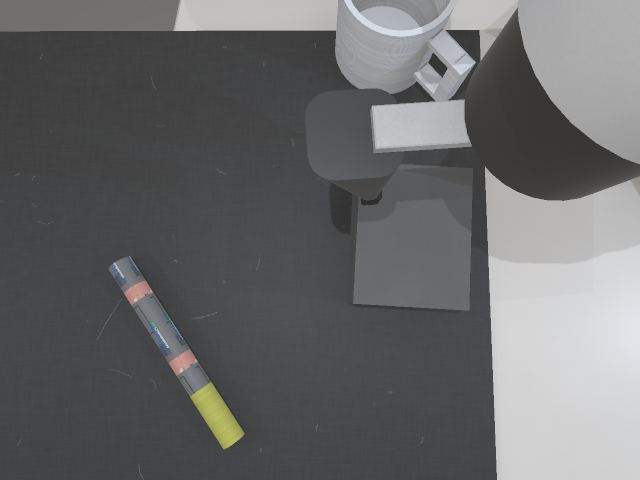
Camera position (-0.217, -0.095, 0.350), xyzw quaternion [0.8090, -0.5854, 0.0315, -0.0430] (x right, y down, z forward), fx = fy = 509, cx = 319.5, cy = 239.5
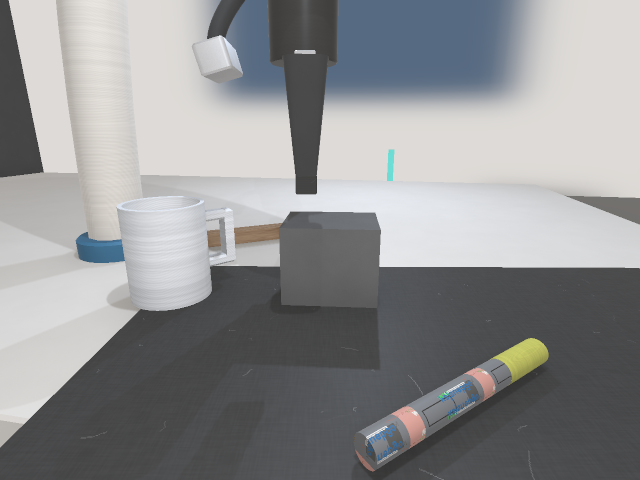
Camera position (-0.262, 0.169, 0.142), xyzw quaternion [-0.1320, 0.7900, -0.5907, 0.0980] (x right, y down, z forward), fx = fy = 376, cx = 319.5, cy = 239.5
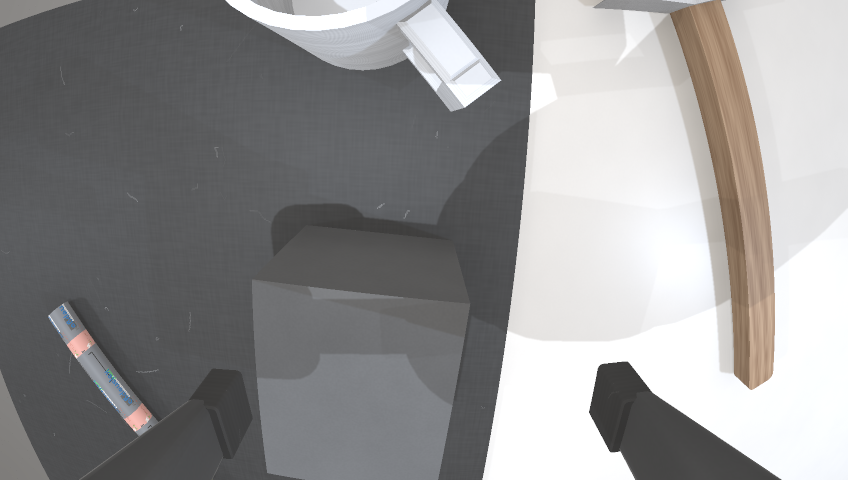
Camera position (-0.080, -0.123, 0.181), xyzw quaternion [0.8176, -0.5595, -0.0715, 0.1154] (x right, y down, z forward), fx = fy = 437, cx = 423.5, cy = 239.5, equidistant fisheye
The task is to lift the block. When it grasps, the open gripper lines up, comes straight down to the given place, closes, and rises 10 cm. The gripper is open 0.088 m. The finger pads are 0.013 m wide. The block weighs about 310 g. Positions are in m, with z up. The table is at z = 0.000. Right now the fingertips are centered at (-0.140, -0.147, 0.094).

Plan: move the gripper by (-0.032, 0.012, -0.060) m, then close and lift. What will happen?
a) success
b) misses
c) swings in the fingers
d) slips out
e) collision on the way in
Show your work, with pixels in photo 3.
Open fingertips: (257, 357) and (474, 358)
Their height above the table: 0.034 m
Way in: clear.
The fingers overlap it by 0.033 m from their tips.
Width at the pads: 0.066 m
Once gripped, the pads press on it about 5° from head-on.
Weight: about 310 g
Center of mass: (363, 353), 0.003 m horizontally from the middle of where it's gripped
The pads can hold that.
Answer: a

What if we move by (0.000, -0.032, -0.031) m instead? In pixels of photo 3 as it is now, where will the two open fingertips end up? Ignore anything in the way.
(375, 374) and (635, 359)

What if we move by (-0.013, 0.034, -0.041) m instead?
(194, 320) and (442, 323)

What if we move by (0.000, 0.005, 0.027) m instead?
(185, 459) and (614, 459)
